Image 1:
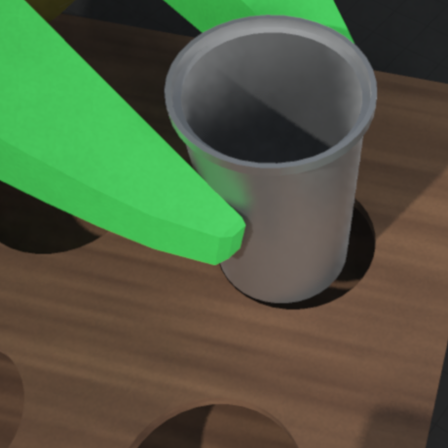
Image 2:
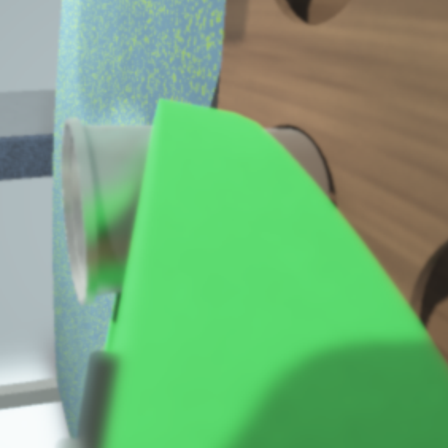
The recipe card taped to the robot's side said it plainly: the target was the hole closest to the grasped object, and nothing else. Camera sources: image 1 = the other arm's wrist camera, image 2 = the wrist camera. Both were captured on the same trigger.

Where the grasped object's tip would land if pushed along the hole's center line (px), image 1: (283, 249)
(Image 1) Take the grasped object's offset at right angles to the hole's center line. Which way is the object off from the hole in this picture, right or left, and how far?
Left, 3.4 mm
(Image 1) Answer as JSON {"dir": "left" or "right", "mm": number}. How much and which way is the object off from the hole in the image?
{"dir": "left", "mm": 3.4}
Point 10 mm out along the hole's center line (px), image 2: (250, 206)
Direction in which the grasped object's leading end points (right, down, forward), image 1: [-0.05, 0.49, 0.87]
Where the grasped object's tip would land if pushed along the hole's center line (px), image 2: (292, 193)
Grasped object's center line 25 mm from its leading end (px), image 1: (278, 180)
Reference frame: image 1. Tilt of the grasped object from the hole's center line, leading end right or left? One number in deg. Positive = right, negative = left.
-2
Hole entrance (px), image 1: (296, 240)
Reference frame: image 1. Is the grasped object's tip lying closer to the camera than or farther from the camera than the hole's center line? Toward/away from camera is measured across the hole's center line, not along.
Closer
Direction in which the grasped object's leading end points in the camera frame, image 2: [0.95, -0.08, 0.32]
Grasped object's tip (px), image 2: (290, 193)
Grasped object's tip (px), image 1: (283, 247)
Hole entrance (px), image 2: (285, 203)
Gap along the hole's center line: 0.8 mm
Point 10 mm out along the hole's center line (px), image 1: (293, 215)
